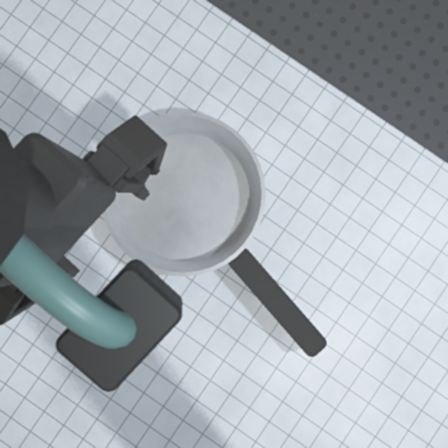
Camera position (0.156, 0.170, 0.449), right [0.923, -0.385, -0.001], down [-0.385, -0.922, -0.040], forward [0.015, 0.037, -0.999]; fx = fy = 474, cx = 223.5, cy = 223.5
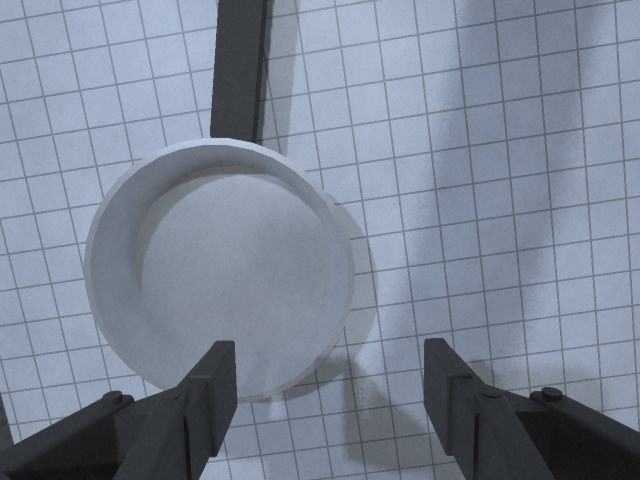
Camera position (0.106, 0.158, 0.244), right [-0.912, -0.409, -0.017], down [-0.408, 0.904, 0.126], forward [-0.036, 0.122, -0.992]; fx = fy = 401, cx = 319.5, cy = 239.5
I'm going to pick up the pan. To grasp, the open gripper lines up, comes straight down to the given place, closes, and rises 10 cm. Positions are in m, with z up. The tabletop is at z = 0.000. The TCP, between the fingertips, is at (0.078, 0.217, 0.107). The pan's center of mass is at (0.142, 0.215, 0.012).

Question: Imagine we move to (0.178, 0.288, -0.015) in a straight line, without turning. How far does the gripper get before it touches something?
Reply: About 0.102 m
